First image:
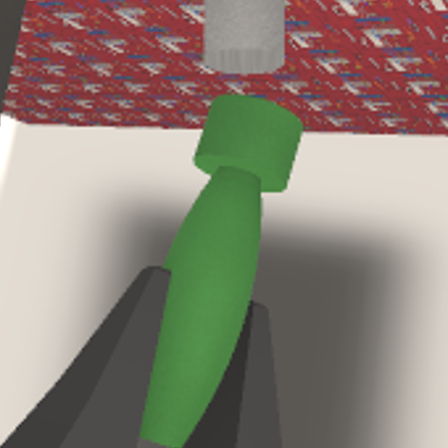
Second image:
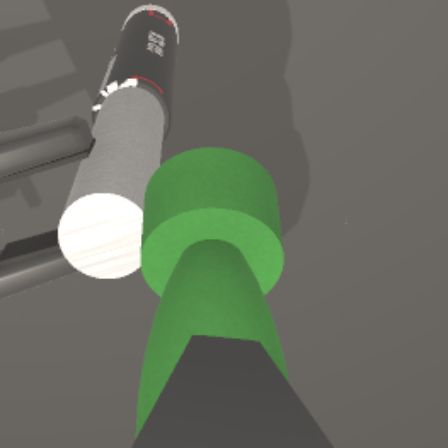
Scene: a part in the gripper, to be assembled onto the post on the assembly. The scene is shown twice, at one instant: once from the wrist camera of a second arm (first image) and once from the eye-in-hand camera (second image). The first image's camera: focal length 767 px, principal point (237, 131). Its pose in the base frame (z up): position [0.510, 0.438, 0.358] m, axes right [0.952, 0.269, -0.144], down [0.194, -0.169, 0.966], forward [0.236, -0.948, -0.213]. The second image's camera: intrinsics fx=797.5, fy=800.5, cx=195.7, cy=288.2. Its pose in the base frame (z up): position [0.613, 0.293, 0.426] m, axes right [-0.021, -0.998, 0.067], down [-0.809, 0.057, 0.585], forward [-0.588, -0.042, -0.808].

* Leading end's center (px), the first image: (257, 114)
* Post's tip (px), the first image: (244, 61)
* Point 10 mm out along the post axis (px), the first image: (244, 112)
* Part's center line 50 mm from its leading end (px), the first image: (186, 348)
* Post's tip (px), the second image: (105, 237)
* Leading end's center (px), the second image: (210, 200)
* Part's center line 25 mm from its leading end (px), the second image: (213, 322)
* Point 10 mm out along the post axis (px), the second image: (99, 264)
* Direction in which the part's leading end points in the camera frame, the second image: [0.00, -0.72, 0.70]
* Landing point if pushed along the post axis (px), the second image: (209, 187)
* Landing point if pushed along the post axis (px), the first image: (257, 90)
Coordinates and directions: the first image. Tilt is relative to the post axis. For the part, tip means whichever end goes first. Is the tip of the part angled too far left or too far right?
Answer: Too far right
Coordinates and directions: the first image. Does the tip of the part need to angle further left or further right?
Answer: Further left
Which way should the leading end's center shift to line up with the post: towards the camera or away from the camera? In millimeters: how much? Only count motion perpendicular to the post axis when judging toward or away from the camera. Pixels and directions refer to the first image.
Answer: Towards, 19 mm
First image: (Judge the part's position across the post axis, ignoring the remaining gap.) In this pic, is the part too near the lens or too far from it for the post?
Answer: Too far
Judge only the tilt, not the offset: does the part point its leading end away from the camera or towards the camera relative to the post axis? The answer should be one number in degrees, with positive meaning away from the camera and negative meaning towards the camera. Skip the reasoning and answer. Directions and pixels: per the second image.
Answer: -17
